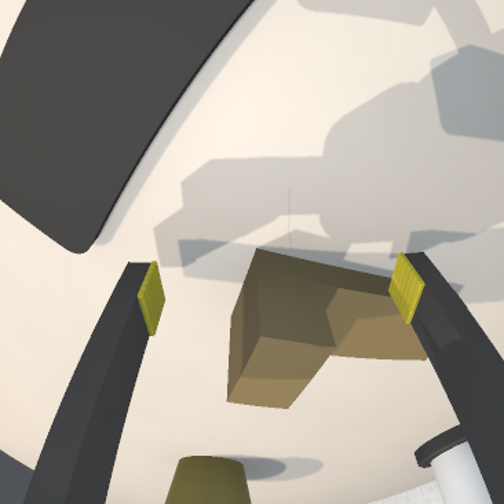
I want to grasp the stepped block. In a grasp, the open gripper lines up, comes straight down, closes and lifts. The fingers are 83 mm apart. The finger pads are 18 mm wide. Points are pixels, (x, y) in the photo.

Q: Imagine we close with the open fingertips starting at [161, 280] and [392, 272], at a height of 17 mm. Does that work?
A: Yes
